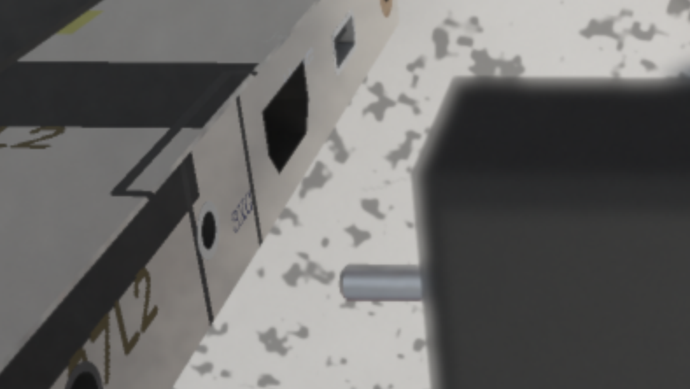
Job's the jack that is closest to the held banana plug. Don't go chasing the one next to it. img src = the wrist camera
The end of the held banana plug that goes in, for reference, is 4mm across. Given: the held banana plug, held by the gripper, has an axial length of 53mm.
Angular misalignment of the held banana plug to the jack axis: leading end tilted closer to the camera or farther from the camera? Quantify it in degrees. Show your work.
If it were straight, the held banana plug would be seen about 75° from end-on
It's seen about 75° from end-on
Its rear end leans 75 - 75 = 0°
=> 0°
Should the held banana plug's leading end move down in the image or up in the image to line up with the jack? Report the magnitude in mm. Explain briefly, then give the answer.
Leading end at [342, 282], jack at [208, 230]
Gap along the axis ≈ 17.2 mm
Pushed straight in, it lands at [183, 281]
Its miss has a component of 51.0 px down in the image
Scale that way ≈ 9.02 px/mm
Offset = 51.0 / 9.02 = 5.7 mm
=> up, 5.7 mm
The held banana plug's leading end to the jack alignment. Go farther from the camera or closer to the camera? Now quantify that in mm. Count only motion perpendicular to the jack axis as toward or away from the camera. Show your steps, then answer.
Leading end at [342, 282], jack at [208, 230]
Gap along the axis ≈ 17.2 mm
Pushed straight in, it lands at [183, 281]
Its miss has a component of 22.8 px closer to the camera
Scale that way ≈ 3.48 px/mm
Offset = 22.8 / 3.48 = 6.6 mm
=> farther, 6.6 mm
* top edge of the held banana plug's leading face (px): [342, 269]
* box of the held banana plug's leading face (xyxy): [339, 269, 345, 295]
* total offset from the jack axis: 8.6 mm
